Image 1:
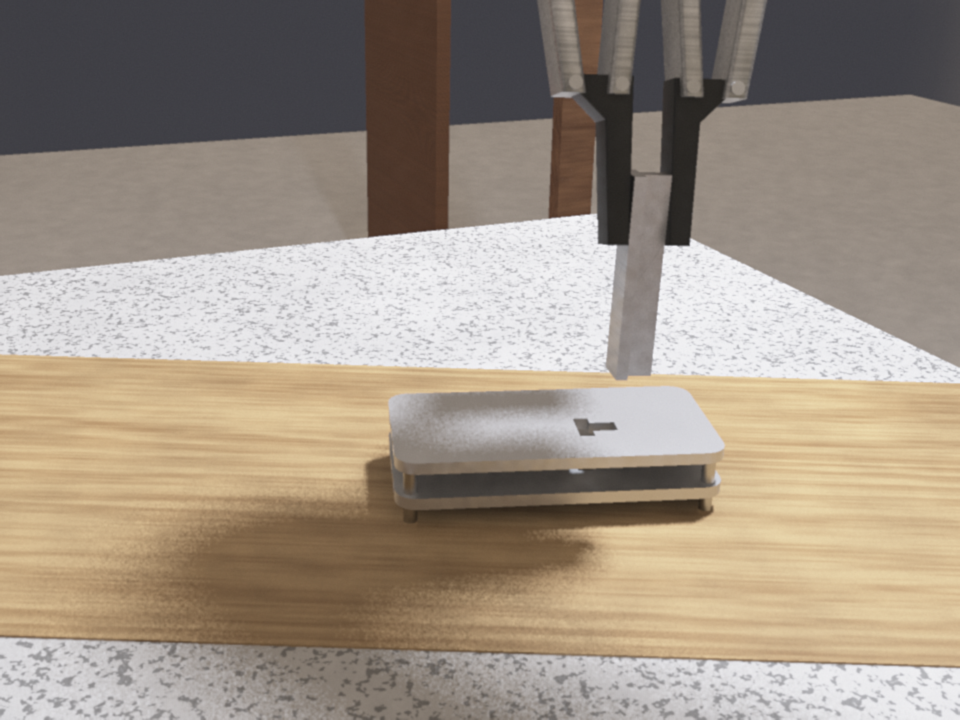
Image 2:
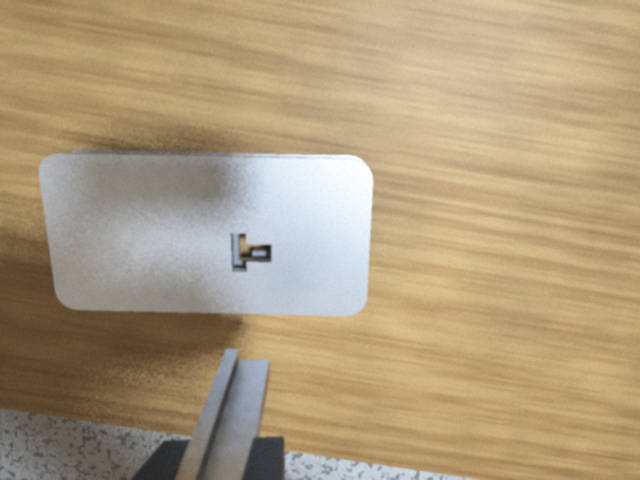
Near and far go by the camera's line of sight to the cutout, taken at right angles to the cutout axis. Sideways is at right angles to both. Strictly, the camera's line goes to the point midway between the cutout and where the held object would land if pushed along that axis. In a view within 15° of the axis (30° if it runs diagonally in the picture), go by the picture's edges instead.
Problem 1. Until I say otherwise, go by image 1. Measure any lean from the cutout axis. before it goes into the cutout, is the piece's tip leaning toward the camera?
yes
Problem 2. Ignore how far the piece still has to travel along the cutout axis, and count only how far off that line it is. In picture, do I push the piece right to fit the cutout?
No
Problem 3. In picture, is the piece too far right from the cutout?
Yes
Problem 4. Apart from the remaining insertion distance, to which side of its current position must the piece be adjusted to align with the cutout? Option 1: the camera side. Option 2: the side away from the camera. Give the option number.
2
